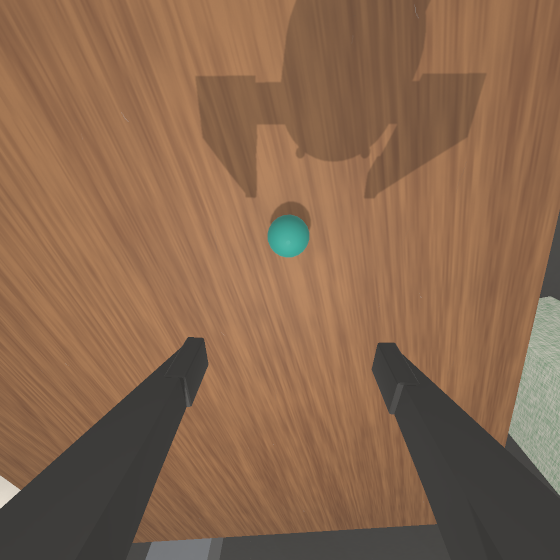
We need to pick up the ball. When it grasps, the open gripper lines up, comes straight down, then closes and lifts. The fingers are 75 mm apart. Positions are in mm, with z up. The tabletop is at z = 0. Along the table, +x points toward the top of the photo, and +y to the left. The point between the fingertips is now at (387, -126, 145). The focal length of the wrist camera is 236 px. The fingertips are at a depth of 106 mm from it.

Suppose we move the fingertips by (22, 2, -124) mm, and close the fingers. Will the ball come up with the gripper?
Yes

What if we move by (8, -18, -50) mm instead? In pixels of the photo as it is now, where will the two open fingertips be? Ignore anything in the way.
(258, 286) and (379, 289)

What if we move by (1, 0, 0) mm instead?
(206, 350) and (374, 355)

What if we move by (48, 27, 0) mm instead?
(116, 250) and (320, 253)

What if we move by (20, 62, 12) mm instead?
(28, 329) and (224, 334)

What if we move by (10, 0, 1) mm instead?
(202, 335) and (379, 340)

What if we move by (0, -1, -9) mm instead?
(214, 338) and (369, 342)

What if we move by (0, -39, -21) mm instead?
(292, 324) and (436, 328)
